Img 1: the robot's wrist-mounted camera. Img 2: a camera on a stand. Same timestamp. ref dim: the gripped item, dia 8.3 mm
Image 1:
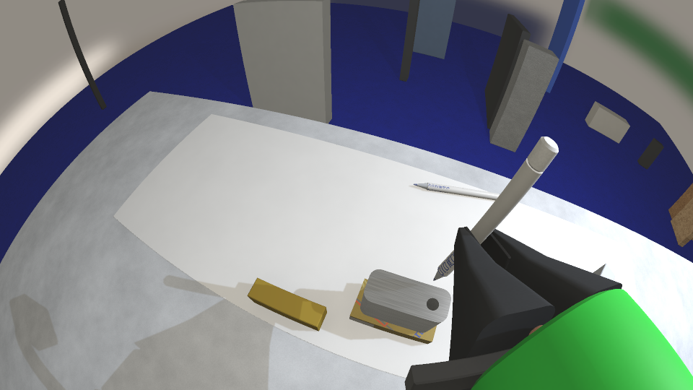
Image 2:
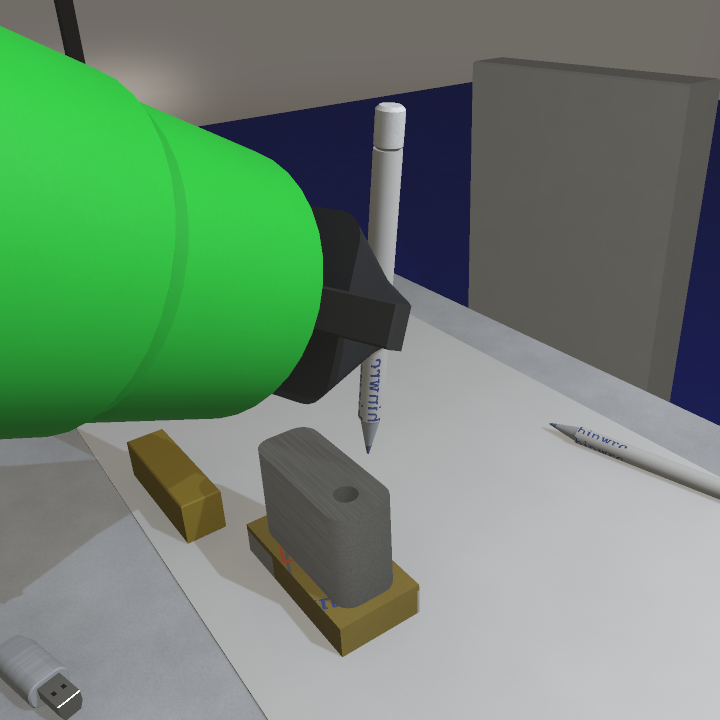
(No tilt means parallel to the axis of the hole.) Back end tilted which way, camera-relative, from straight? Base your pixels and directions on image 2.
Toward the camera.
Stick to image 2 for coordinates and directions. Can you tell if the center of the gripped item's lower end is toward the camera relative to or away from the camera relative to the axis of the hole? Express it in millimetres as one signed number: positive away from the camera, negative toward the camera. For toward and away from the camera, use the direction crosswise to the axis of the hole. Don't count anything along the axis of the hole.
11.3
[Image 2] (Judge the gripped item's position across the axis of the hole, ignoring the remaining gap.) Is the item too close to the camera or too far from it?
Too far
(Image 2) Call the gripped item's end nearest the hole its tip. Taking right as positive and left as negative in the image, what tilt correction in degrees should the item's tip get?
5.4°
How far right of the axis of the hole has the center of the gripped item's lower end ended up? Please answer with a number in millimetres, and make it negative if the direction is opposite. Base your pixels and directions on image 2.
8.3
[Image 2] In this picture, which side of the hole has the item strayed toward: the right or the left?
It has strayed toward the right.
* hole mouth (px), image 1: [432, 304]
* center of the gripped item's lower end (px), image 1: [433, 280]
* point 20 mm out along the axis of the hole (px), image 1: [442, 294]
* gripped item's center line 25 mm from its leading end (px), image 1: [450, 263]
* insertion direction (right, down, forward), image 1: [-0.02, 0.63, 0.78]
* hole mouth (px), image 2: [345, 494]
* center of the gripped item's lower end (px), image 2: [367, 453]
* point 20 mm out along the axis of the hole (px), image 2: [342, 444]
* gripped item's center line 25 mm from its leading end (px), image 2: [372, 391]
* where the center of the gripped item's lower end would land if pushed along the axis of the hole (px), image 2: [368, 472]
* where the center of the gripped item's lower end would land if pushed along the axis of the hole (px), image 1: [430, 284]
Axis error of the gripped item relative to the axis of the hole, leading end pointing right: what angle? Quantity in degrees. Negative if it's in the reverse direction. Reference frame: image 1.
-6.1
